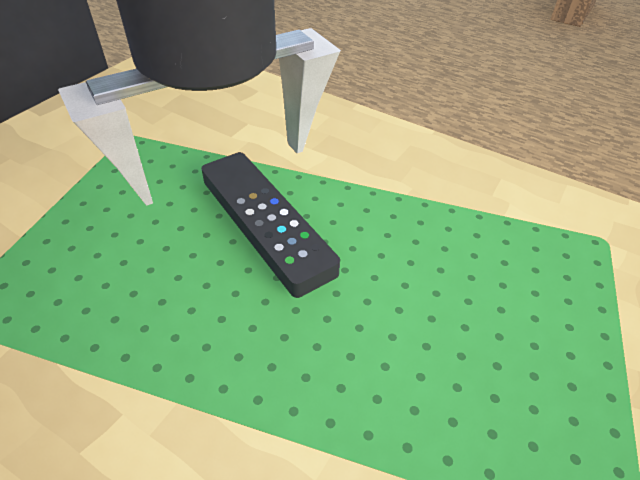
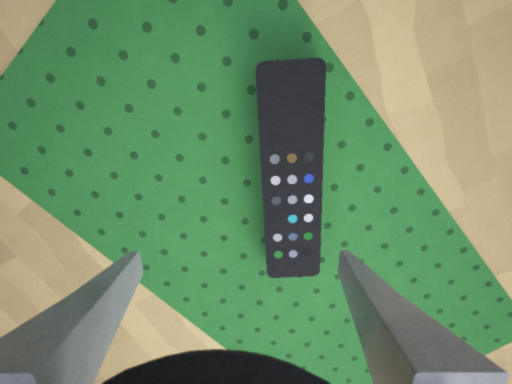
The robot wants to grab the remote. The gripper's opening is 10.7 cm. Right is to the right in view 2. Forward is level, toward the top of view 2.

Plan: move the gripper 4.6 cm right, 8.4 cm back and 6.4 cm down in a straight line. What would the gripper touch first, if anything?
Nothing
